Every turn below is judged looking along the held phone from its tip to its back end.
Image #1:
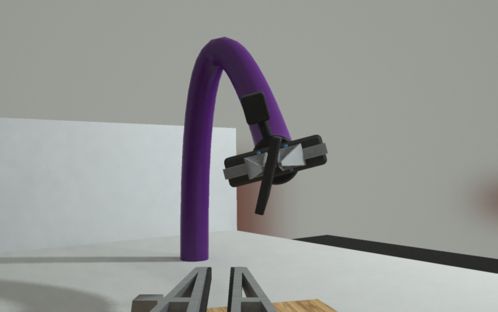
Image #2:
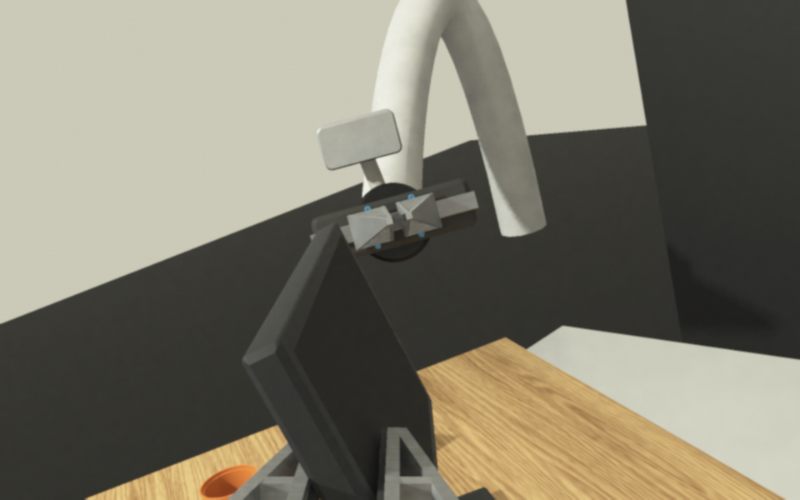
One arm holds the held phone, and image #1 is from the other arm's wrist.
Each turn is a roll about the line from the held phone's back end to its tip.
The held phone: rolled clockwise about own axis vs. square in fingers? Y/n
yes
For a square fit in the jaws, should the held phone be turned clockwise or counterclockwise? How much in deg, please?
27° counterclockwise
